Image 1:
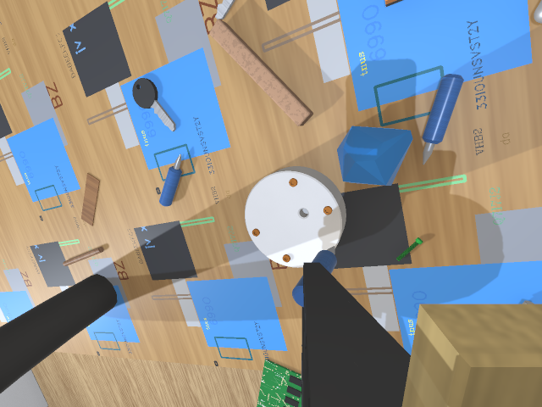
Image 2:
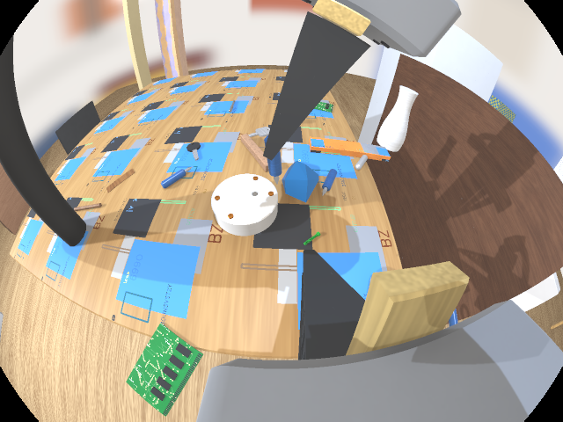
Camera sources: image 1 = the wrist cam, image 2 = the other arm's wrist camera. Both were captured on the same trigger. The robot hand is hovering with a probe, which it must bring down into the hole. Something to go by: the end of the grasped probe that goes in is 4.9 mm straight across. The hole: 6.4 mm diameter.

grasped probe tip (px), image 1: (334, 246)
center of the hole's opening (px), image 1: (303, 213)
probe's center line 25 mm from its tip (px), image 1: (321, 267)
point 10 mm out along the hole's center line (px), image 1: (299, 217)
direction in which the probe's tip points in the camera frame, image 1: [0.45, -0.32, 0.83]
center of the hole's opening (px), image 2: (254, 193)
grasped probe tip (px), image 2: (277, 184)
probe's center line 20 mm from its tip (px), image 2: (275, 168)
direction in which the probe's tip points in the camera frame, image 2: [0.07, 0.58, 0.81]
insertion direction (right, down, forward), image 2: [-0.04, 0.61, 0.79]
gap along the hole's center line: 29.9 mm
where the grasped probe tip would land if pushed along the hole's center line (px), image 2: (276, 204)
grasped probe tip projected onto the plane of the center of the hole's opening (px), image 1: (341, 228)
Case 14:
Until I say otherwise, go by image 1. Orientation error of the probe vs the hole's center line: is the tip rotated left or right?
right
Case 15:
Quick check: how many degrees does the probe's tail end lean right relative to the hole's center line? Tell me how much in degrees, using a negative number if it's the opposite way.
-6
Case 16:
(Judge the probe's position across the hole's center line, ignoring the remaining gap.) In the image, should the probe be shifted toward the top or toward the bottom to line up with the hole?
Toward the top
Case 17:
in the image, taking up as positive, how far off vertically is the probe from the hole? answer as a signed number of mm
-7.7 mm
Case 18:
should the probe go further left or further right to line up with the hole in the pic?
further left
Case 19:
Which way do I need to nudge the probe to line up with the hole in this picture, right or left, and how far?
Left, 27.2 mm
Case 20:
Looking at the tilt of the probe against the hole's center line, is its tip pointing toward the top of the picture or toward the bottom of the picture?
up
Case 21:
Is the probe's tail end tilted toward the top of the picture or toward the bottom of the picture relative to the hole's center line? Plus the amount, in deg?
4° down
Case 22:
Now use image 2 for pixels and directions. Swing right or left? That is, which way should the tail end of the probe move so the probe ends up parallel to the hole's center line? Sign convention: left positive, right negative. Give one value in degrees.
-7
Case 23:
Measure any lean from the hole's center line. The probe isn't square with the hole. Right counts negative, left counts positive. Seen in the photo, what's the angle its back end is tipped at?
7°
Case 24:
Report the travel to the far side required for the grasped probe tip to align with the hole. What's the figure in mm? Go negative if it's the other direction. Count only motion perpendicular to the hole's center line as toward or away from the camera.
16.8
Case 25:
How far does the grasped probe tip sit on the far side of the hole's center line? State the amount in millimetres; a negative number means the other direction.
-16.8
